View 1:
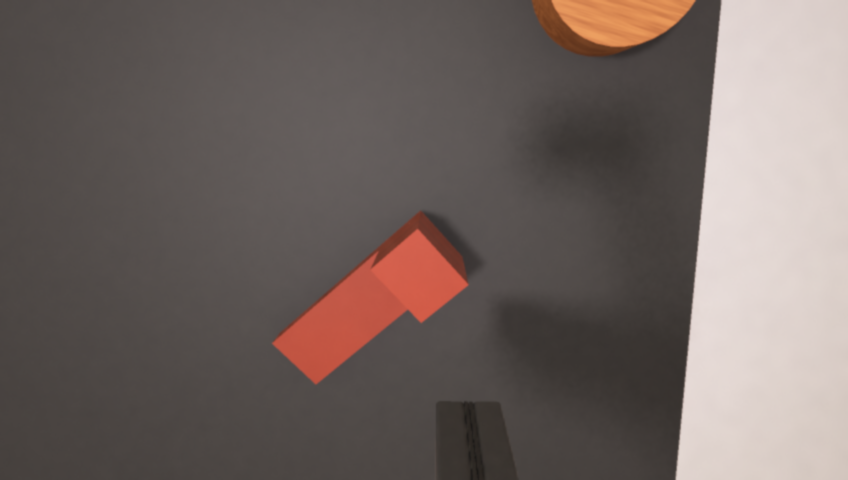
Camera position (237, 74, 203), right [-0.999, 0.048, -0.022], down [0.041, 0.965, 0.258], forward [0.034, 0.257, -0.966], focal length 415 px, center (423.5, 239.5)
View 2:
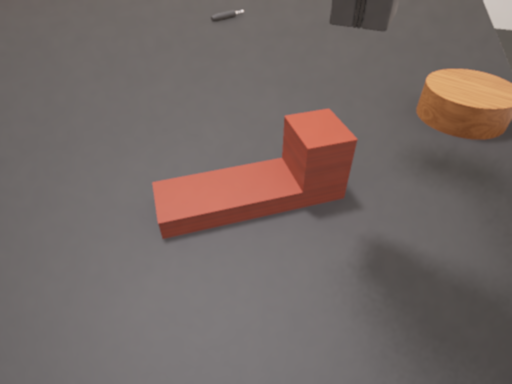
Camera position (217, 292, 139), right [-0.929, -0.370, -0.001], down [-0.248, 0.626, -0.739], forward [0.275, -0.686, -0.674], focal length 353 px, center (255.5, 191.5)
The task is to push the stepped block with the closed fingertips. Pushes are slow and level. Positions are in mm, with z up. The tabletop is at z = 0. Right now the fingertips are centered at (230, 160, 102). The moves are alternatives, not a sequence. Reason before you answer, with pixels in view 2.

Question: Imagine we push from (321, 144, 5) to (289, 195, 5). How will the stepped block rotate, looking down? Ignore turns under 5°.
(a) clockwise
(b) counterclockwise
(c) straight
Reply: Center of mass: (275, 174)
Path: (189, 160) to (194, 231)
Looking along the push, its line passes 47 mm right of the center of mass.
Pushing on the right turns it counterclockwise.
Answer: b

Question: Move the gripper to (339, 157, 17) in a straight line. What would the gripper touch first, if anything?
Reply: Path of the gripper's tip: (363, 18) to (149, 149)
Height above the table: 102 mm to 17 mm
Nothing is in the way.
Answer: Nothing

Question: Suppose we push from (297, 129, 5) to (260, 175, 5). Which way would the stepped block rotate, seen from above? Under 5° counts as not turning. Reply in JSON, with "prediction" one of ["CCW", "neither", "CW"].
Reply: Center of mass: (275, 174)
Path: (234, 155) to (262, 220)
Looking along the push, its line passes 15 mm right of the center of mass.
Pushing on the right turns it counterclockwise.
Answer: {"prediction": "CCW"}

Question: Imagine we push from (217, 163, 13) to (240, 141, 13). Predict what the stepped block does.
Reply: Center of mass: (275, 174)
Path: (354, 215) to (319, 177)
Looking along the push, its line passes 21 mm right of the center of mass.
Pushing on the right turns it counterclockwise.
Answer: It slides, and turns counterclockwise by about 20° (seen from above).
